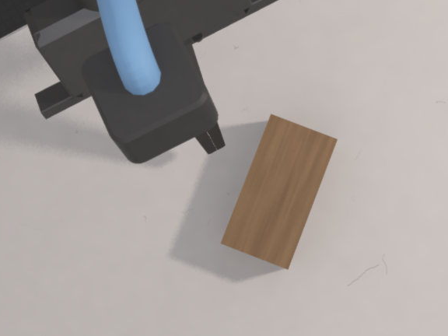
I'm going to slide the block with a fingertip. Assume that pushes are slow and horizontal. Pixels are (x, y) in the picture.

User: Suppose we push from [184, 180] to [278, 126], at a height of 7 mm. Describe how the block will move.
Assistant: It slides, and turns clockwise by about 10° (seen from above).
